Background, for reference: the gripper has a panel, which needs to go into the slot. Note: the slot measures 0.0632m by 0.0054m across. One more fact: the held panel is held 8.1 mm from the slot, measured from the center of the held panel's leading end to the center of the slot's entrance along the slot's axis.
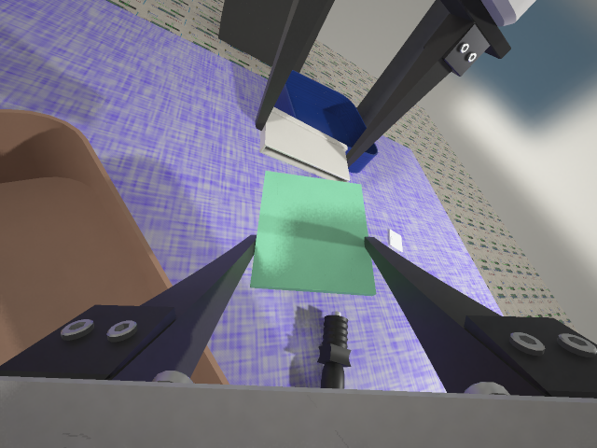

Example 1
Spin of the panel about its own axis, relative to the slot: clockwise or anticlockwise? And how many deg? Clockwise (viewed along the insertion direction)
22.3° anticlockwise
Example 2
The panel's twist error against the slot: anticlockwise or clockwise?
The twist error is anticlockwise.
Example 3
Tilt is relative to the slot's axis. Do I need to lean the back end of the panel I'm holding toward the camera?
No.
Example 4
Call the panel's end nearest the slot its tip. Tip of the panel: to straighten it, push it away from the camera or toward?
Toward
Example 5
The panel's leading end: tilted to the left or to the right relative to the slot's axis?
Right
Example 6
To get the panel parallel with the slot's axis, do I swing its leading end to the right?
No
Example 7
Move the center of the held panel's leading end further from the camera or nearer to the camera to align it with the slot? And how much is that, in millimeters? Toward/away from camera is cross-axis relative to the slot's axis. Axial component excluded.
2.3 mm nearer
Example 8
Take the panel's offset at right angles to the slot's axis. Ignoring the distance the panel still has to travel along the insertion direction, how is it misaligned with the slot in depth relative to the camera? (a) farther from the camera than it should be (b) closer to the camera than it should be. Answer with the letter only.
a
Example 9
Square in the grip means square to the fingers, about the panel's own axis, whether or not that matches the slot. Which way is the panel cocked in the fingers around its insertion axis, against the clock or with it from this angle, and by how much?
With the clock, 11.4°
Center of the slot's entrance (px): (308, 167)
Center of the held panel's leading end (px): (314, 179)
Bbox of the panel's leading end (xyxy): [265, 170, 361, 188]
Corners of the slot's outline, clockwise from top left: (266, 146), (347, 180), (342, 184), (262, 152)
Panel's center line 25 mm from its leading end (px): (314, 212)
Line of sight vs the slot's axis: 48.8°
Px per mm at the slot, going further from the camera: 1.0
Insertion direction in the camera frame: [-0.04, -0.89, 0.46]
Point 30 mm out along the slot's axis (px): (311, 207)
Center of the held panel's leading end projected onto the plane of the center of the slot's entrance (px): (313, 169)
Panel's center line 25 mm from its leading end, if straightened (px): (316, 213)
